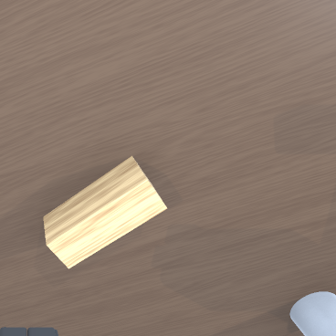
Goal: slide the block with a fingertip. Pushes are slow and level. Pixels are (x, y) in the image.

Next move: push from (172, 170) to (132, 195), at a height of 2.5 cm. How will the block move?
It slides along with almost no turn.
